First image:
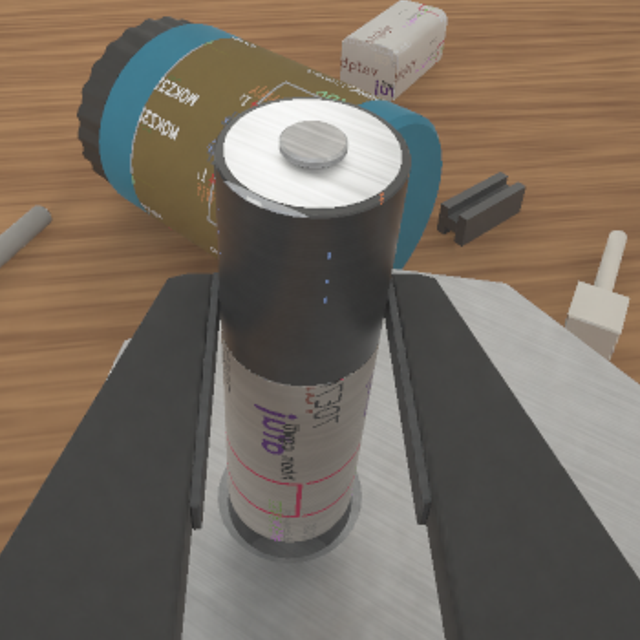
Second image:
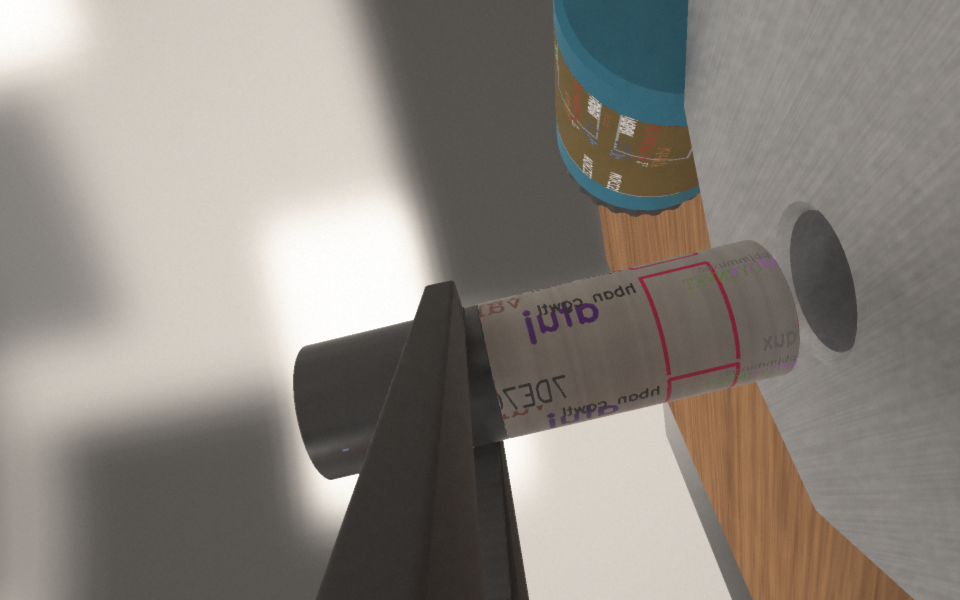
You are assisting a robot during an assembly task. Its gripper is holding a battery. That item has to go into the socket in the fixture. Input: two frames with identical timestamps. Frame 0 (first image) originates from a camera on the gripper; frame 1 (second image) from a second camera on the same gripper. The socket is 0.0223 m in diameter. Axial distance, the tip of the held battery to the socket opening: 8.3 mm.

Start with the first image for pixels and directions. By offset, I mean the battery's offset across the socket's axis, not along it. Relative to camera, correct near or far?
Far

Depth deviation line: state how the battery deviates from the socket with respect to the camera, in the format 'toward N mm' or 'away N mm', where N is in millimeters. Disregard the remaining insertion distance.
toward 3.0 mm

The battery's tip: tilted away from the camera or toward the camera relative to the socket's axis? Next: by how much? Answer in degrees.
4.3 degrees away

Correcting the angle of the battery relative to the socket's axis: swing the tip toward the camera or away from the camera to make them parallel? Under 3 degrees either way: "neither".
toward

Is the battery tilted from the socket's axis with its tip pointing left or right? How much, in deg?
1.2 degrees left
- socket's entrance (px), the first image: (290, 492)
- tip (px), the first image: (290, 480)
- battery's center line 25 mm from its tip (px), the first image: (296, 394)
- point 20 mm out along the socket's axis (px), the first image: (292, 422)
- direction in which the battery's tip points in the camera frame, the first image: [-0.06, 0.75, 0.66]
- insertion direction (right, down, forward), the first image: [-0.04, 0.80, 0.60]
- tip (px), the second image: (764, 306)
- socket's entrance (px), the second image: (811, 283)
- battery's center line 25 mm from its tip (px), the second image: (602, 344)
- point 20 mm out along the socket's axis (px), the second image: (680, 309)
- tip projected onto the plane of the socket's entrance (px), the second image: (820, 295)
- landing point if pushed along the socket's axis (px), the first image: (289, 507)
